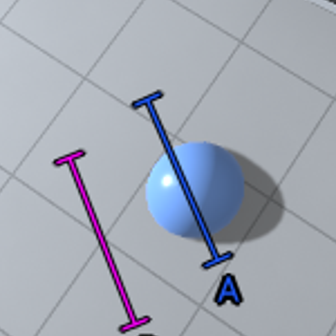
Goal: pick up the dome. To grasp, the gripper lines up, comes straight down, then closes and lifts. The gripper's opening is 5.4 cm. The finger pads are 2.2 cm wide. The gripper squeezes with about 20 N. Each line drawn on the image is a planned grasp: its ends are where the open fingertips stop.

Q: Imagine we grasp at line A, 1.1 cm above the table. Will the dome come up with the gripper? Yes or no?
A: No
